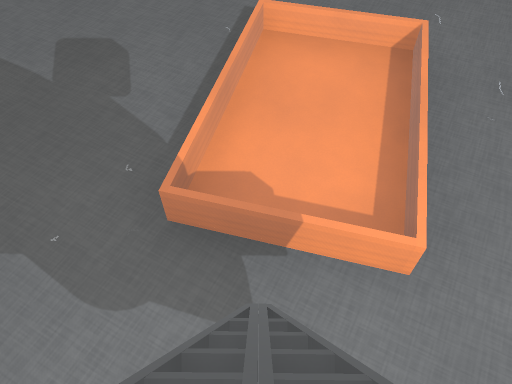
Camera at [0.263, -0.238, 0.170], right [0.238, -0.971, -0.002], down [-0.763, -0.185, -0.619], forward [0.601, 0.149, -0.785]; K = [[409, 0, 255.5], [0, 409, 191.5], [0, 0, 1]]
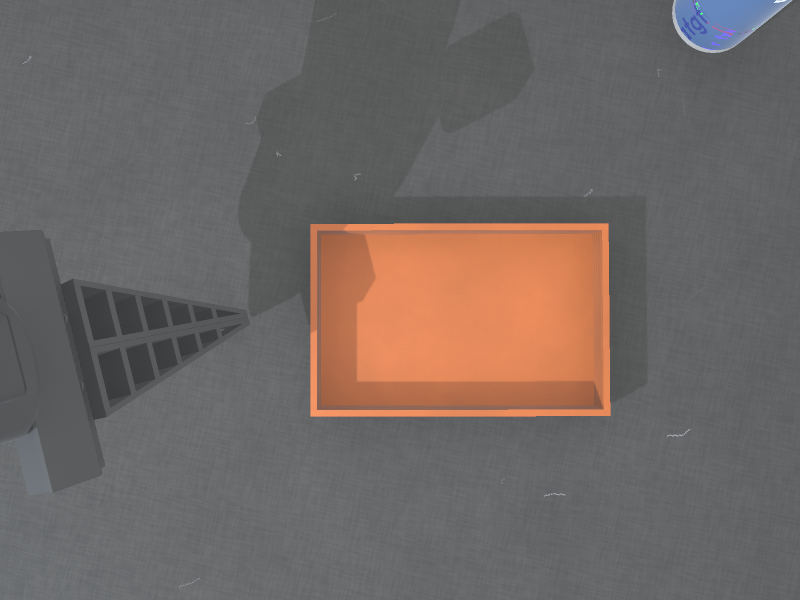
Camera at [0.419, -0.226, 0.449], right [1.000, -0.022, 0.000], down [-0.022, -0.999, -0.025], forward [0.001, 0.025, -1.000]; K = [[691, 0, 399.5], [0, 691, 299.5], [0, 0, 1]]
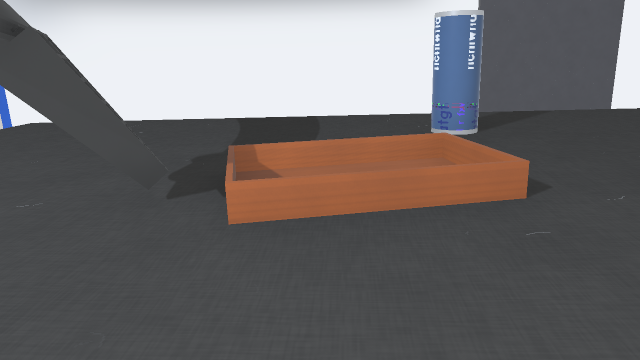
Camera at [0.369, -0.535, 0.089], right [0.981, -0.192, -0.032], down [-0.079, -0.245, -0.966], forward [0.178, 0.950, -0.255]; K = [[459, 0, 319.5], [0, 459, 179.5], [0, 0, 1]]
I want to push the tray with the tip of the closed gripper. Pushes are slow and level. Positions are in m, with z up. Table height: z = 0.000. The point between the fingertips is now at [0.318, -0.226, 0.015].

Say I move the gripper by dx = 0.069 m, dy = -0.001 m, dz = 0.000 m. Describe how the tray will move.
It slides along with almost no turn.

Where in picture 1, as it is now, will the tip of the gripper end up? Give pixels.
[294, 189]

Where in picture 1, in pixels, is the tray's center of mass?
[316, 112]

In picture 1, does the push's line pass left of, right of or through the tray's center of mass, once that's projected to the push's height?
Through it
